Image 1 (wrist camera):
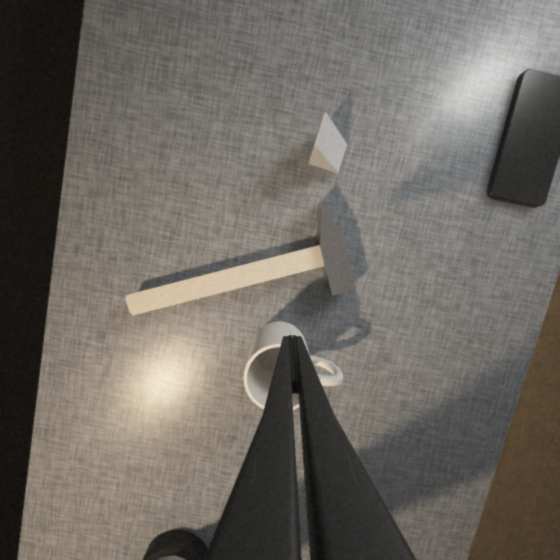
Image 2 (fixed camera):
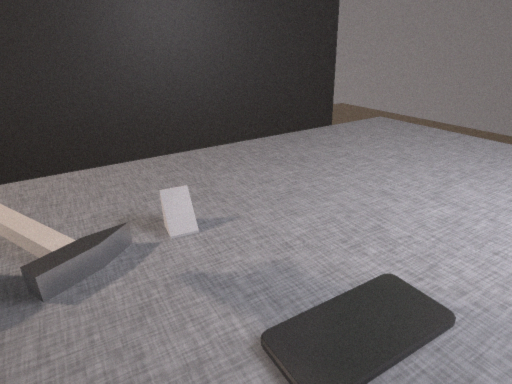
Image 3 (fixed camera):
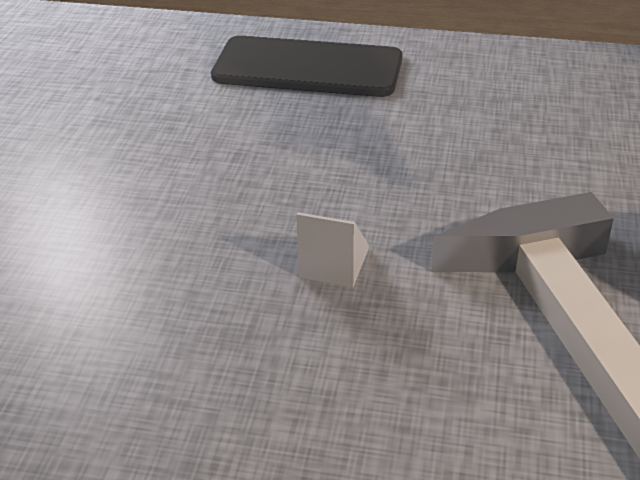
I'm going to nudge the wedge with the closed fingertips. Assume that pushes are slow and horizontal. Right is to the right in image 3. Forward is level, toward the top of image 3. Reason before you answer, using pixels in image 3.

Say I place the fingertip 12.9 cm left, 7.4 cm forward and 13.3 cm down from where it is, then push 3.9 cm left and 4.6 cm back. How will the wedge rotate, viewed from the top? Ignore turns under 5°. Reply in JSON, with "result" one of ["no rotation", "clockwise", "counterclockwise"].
Center of mass: (331, 247)
Path: (410, 215) to (348, 263)
Looking along the push, its line passes 1.7 cm left of the center of mass.
Pushing on the left turns it clockwise.
Answer: {"result": "clockwise"}
